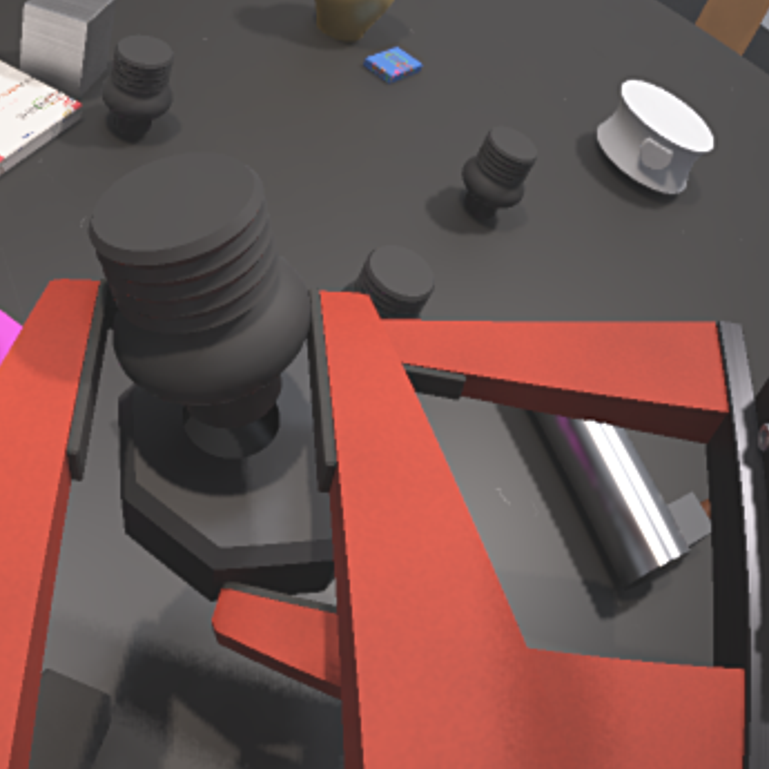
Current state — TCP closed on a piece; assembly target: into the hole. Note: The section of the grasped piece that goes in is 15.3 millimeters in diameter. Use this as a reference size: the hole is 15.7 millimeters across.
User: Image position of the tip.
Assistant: [233, 391]
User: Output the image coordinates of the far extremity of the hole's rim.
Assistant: [235, 377]
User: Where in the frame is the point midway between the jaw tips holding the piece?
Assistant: [209, 298]
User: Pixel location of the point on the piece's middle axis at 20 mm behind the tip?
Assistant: [202, 294]
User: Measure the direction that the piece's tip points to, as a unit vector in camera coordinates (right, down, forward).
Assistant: [0.23, 0.76, 0.61]
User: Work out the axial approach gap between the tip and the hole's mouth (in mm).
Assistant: 6.7 mm
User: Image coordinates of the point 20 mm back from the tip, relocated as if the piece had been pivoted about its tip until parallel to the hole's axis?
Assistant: [243, 305]
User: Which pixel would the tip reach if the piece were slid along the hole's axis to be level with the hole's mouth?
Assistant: [230, 415]
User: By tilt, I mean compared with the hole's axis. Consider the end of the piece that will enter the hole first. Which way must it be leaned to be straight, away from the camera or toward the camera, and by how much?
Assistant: Away from the camera, 5.8°
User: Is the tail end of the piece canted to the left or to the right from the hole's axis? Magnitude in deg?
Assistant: Left, 16.4°
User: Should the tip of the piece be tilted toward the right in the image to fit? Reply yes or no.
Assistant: no
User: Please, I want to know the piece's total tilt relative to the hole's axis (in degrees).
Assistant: 17.4°
